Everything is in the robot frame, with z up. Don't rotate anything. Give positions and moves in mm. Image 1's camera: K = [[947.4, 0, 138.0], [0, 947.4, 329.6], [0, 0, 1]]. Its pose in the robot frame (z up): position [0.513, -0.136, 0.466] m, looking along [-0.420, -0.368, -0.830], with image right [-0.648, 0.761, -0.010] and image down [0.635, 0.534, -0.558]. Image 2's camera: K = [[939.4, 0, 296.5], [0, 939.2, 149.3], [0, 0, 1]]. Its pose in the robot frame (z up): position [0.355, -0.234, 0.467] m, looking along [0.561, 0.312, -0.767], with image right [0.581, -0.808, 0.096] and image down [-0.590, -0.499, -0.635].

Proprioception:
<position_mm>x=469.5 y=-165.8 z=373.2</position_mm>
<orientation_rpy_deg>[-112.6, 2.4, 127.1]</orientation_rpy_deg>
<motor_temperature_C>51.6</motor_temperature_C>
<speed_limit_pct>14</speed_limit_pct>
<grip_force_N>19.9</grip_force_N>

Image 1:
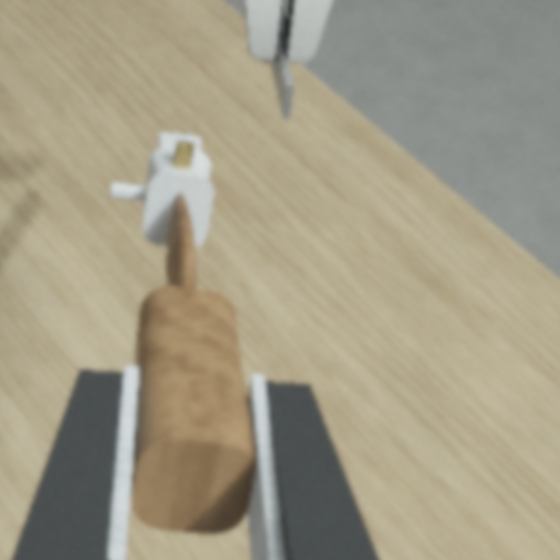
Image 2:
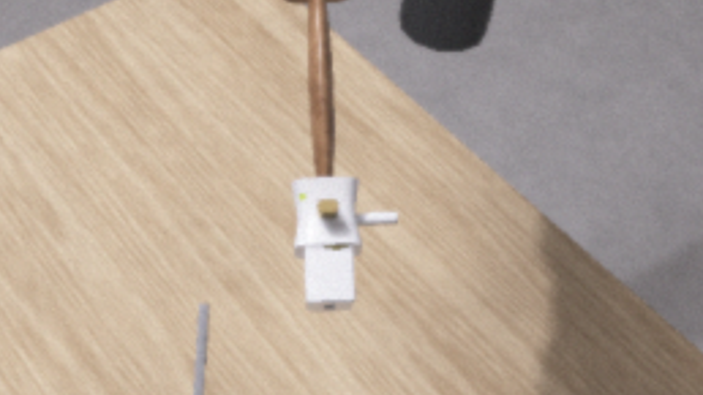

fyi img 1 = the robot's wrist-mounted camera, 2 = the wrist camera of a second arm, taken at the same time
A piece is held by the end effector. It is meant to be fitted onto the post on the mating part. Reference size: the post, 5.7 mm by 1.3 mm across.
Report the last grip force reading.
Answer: 19.9 N
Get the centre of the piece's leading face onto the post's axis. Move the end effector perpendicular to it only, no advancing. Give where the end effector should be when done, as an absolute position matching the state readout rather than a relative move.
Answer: x=454.4 y=-154.2 z=383.3
